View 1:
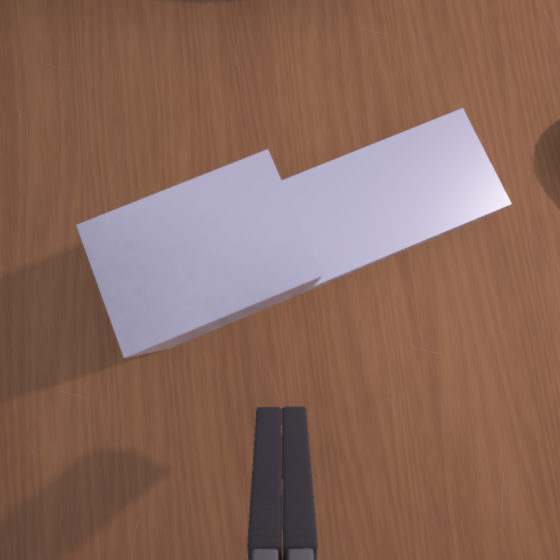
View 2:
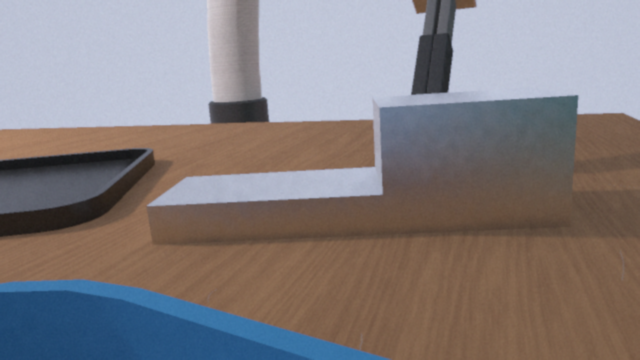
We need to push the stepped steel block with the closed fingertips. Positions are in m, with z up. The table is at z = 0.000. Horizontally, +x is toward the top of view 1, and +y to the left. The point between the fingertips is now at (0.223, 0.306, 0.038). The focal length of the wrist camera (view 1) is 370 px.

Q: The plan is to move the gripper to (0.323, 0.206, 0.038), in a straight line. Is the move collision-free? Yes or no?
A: Yes
